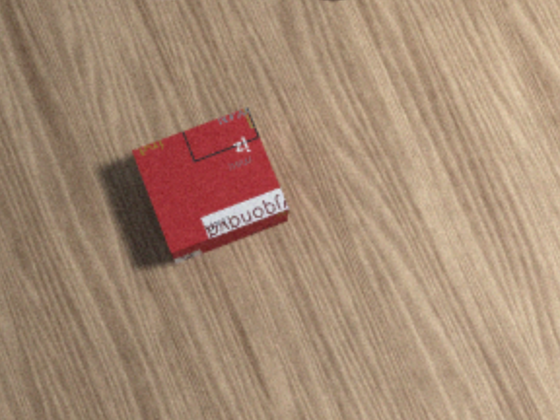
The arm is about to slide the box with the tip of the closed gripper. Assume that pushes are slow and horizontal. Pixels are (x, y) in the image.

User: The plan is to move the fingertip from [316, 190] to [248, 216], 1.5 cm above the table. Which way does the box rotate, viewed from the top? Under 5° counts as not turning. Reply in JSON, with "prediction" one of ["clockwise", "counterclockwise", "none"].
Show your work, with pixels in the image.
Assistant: In the image, it goes mostly left.
The center of mass is at [211, 186].
The push's line passes below the center of mass.
Pushing left, below the center of mass, turns it clockwise.
Answer: {"prediction": "clockwise"}
